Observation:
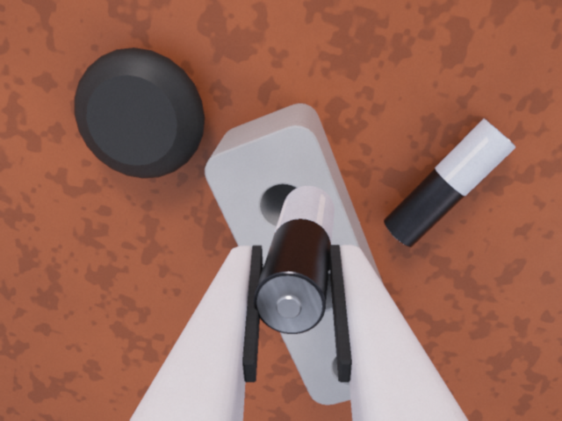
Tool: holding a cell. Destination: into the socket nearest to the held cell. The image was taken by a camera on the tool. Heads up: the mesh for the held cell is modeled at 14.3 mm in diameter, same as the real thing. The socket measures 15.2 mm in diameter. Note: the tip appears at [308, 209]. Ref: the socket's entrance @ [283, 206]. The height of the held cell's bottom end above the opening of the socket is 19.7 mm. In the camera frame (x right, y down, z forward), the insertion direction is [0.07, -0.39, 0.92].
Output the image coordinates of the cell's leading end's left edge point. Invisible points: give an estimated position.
[283, 205]

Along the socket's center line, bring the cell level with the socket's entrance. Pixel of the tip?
[310, 185]

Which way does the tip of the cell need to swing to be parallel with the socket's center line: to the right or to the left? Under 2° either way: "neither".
left

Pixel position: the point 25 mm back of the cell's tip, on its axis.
[300, 248]

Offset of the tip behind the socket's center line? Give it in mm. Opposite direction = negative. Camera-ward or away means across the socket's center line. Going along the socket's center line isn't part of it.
-8.5

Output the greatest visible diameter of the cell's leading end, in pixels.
51

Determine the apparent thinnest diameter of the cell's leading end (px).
47

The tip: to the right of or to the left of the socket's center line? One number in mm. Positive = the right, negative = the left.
7.6
